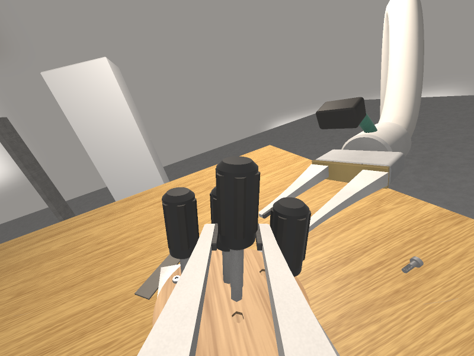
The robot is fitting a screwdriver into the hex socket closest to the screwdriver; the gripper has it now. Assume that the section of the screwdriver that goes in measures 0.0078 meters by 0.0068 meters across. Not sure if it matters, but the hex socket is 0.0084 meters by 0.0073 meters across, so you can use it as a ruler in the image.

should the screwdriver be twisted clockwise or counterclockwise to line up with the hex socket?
counterclockwise
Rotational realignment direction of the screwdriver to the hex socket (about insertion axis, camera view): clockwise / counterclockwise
counterclockwise
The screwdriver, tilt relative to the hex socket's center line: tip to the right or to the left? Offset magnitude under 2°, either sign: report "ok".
ok
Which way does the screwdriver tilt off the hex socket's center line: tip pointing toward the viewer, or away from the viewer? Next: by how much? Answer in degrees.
1.4° away
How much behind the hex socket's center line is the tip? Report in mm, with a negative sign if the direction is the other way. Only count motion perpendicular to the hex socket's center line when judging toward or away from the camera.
0.2
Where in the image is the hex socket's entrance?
[237, 317]
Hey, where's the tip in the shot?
[236, 296]
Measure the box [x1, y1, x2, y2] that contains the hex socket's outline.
[231, 311, 243, 323]
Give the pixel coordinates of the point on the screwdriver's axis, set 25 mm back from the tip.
[236, 265]
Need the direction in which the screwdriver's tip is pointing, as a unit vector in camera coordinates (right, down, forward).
[0.00, 0.93, 0.37]
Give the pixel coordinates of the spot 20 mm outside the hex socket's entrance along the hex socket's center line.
[237, 294]
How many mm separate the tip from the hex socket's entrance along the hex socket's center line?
17.5 mm
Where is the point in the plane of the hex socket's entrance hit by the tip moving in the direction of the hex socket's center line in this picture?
[236, 316]
